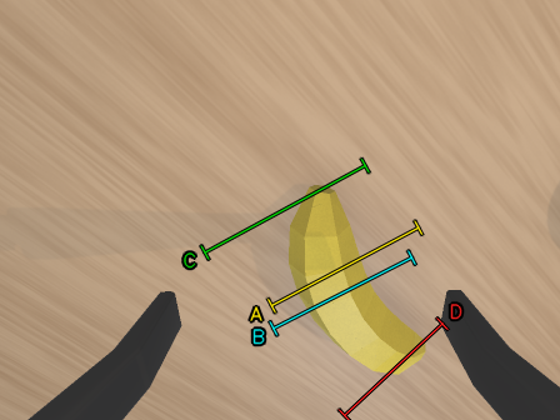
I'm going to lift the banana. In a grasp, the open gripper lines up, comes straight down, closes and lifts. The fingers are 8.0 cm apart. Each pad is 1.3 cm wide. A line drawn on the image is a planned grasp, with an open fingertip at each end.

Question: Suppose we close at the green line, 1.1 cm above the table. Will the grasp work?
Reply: No
